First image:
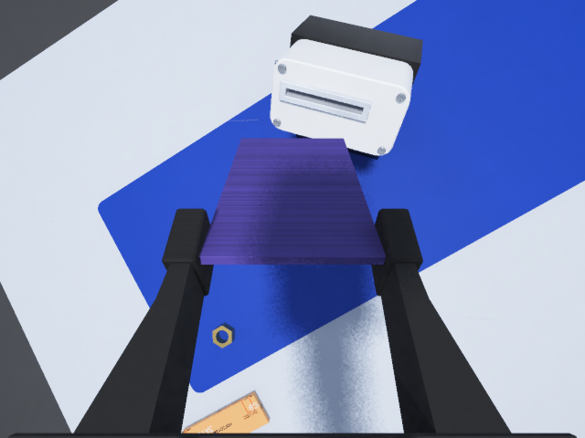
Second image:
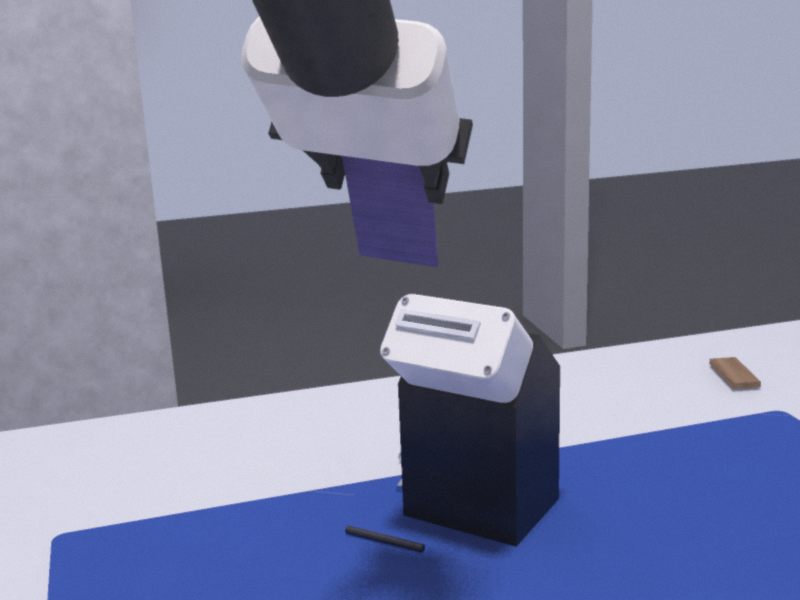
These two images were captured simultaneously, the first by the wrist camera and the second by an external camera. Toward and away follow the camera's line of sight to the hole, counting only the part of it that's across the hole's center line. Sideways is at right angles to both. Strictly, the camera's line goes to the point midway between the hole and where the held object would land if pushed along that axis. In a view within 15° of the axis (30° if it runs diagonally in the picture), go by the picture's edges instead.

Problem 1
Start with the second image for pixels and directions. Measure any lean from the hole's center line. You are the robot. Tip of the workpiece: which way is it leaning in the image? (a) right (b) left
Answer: b
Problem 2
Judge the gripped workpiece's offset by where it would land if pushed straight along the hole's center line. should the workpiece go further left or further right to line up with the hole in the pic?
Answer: further left
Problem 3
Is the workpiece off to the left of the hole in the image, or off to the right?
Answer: It's off to the right.
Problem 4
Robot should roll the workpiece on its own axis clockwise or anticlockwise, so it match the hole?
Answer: clockwise
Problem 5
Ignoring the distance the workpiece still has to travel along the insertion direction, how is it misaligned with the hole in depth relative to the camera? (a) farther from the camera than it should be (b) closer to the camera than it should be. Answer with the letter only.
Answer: a
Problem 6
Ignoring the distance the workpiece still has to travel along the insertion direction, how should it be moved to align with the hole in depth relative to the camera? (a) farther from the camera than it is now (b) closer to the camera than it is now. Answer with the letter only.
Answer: b
